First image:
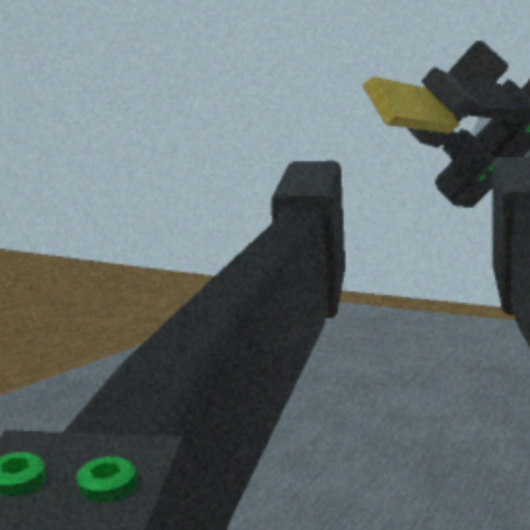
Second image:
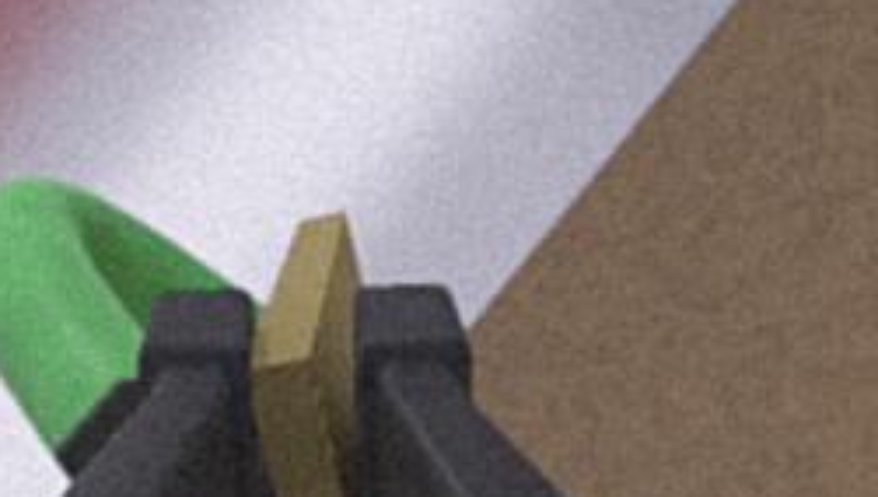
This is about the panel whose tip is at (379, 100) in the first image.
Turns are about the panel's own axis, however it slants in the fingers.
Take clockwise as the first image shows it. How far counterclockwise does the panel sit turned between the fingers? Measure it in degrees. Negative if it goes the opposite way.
-13
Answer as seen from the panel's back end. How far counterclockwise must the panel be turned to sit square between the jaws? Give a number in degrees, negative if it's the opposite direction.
-13
